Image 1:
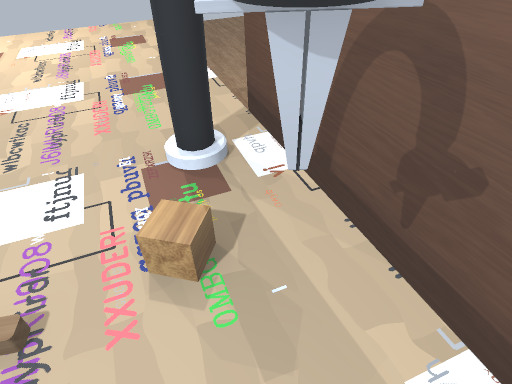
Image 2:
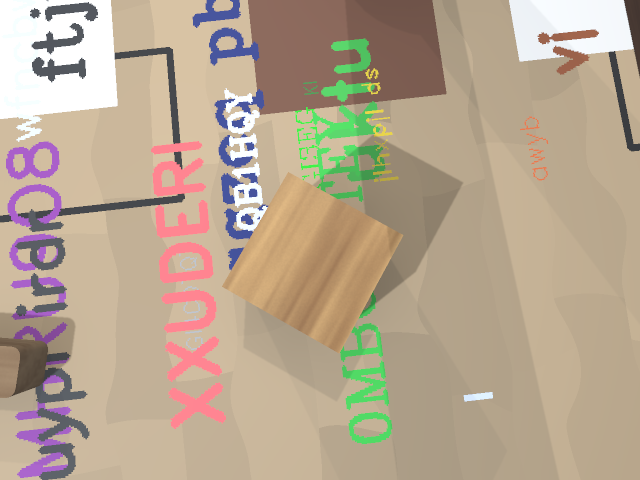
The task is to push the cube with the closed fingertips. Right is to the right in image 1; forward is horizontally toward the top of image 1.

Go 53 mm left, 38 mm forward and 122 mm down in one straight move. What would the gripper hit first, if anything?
Nothing
